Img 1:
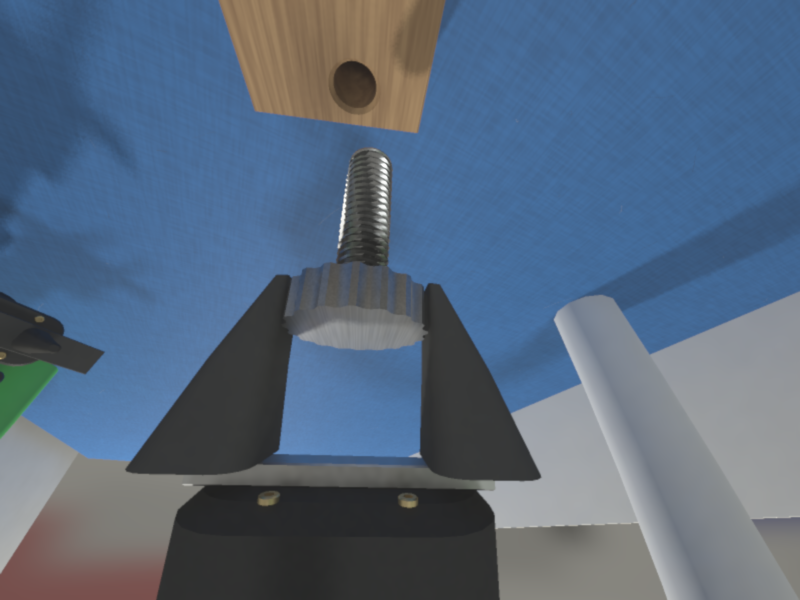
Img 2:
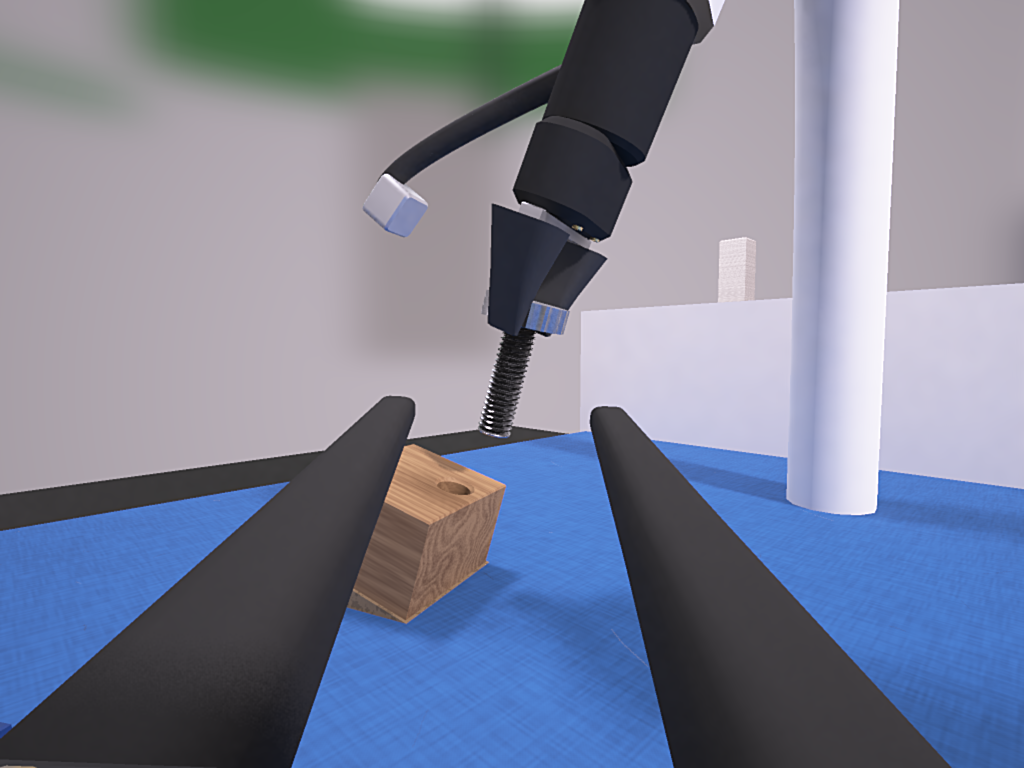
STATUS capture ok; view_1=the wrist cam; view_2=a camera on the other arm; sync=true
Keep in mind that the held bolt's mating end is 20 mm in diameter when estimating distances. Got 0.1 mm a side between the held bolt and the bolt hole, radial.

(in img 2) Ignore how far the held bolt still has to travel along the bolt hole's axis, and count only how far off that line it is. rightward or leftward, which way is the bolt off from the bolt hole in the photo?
rightward
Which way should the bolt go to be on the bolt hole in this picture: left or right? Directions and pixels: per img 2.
left
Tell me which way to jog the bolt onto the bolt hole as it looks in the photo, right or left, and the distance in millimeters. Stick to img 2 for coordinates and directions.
Left, 14.2 millimeters
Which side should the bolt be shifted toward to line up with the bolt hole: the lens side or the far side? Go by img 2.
the lens side
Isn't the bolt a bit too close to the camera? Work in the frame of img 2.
No
